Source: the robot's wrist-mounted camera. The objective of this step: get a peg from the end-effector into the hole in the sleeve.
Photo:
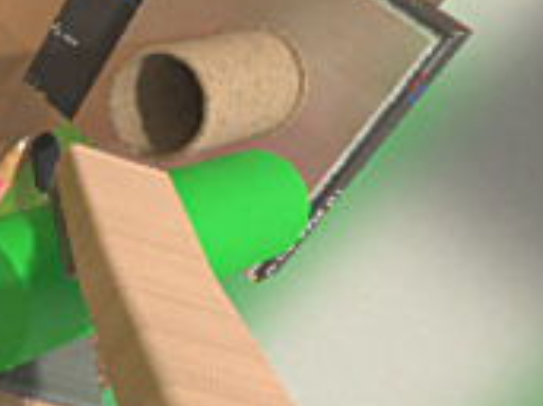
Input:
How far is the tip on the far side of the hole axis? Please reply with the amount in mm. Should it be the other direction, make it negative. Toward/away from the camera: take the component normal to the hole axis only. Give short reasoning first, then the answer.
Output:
Tip at (255, 204), hole at (157, 104)
Gap along the axis ≈ 7.9 mm
Pushed straight in, it lands at (270, 197)
Its miss has a component of 77.4 px nearer to the camera
Scale that way ≈ 3.86 px/mm
Offset = 77.4 / 3.86 = 20.1 mm
Answer: -20.1

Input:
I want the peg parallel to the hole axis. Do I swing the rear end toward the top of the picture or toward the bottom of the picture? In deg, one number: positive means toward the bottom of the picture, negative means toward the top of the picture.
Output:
+2

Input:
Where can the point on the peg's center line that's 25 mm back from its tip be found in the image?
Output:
(197, 224)

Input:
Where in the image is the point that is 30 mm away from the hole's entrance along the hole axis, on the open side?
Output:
(89, 121)

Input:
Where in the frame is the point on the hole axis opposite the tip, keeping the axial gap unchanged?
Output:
(140, 108)
